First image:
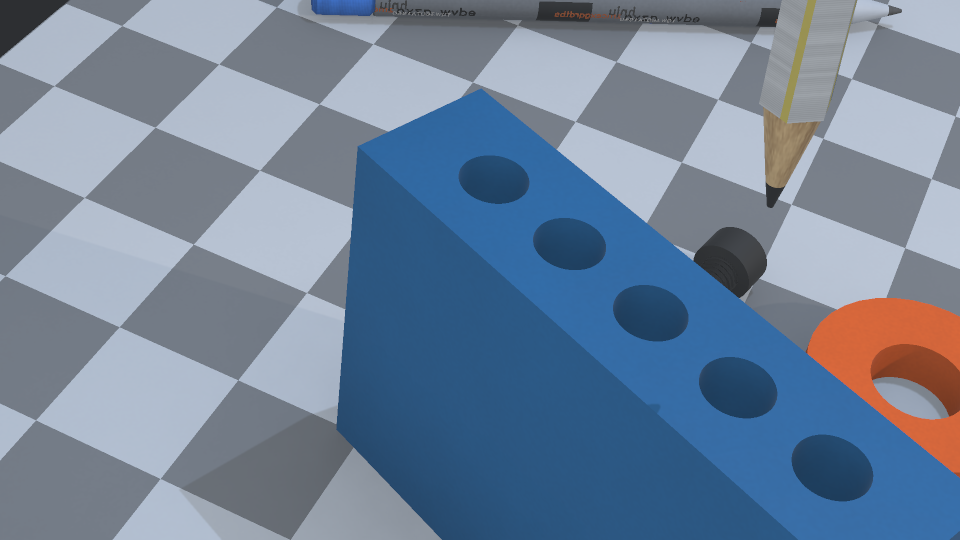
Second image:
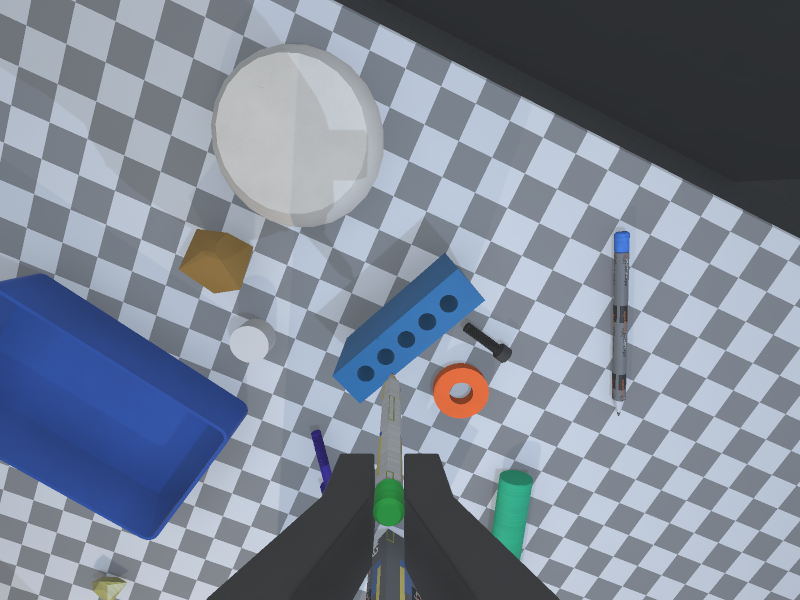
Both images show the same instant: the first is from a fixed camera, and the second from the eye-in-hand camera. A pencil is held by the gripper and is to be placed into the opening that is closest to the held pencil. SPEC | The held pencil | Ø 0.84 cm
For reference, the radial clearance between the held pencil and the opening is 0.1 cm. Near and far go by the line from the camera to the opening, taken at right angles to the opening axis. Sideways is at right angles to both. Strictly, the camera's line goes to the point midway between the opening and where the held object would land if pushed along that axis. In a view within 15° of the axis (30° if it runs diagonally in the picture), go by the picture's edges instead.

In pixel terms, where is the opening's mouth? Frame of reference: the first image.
[738, 387]
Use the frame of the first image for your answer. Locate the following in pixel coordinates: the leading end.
[770, 205]
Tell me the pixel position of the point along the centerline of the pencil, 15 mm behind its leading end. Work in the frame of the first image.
[794, 106]
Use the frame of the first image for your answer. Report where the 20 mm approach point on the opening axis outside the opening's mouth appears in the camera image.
[777, 280]
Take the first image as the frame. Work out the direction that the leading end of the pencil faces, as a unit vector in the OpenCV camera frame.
[-0.04, 0.71, 0.71]
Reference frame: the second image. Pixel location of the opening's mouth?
[385, 356]
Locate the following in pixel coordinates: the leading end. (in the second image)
[392, 373]
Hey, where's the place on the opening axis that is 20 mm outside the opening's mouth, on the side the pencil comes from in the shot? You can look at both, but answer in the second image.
[384, 371]
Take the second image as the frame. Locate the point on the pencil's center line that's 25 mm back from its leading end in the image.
[391, 393]
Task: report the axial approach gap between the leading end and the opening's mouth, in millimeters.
27.9
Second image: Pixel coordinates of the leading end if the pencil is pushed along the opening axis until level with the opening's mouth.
[393, 353]
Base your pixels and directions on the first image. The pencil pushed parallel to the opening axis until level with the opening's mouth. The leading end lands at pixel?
[717, 360]
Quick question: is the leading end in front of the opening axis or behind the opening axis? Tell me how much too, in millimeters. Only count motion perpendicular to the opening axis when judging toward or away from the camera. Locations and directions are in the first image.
3.3 mm behind
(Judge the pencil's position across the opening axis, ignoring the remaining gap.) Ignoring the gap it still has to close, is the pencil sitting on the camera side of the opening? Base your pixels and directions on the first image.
No
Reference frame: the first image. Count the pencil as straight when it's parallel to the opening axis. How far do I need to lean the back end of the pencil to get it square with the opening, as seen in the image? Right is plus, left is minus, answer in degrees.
4°
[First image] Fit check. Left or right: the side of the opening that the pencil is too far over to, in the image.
Left
